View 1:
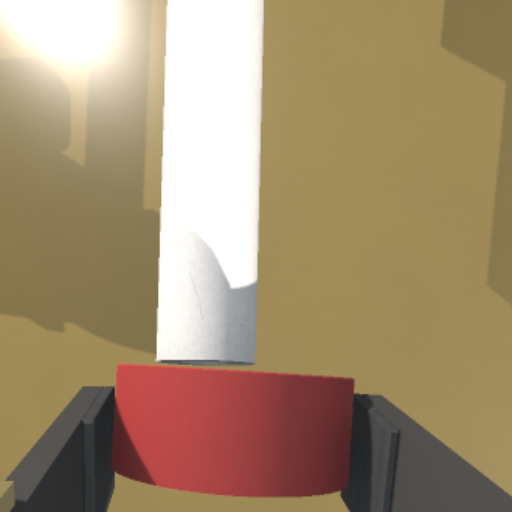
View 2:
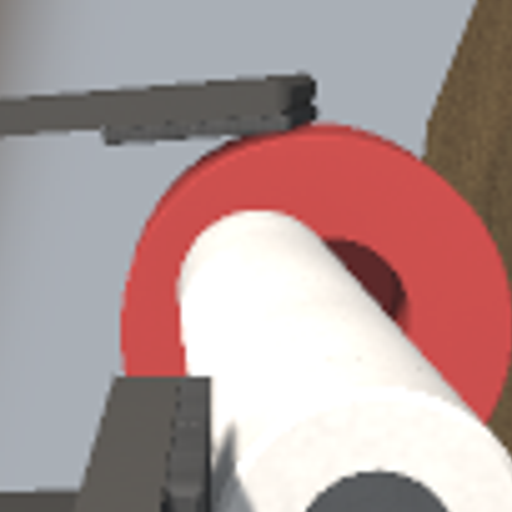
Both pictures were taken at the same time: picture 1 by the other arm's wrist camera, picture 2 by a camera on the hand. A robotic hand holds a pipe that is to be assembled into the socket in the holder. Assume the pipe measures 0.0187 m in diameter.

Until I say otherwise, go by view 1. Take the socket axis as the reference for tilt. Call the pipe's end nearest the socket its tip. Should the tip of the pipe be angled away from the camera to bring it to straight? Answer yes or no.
yes

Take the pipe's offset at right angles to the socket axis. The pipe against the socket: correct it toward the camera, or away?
away

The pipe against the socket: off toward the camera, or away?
toward the camera

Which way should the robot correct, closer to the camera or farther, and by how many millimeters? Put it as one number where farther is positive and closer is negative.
+8 mm

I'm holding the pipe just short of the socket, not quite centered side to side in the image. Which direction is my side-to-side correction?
Rightward.

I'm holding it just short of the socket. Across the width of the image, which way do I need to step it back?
To the right.

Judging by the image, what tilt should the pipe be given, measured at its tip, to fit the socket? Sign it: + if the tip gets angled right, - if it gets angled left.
-2°

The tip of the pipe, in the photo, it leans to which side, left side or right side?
right
